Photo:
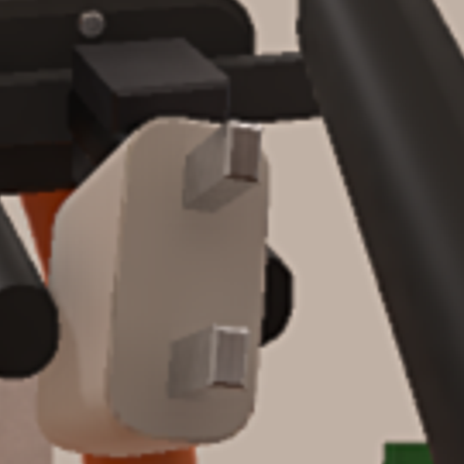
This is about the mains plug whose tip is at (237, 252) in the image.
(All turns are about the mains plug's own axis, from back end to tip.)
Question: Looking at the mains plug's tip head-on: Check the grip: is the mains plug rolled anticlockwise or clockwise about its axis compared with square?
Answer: Clockwise
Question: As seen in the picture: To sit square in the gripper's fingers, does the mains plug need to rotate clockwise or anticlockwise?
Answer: Anticlockwise
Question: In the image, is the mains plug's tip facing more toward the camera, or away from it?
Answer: Toward
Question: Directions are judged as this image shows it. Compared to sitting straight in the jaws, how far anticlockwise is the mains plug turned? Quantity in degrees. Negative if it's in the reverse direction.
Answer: -14
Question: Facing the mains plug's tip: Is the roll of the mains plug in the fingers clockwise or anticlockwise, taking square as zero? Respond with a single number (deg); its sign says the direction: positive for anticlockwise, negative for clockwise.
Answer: -14
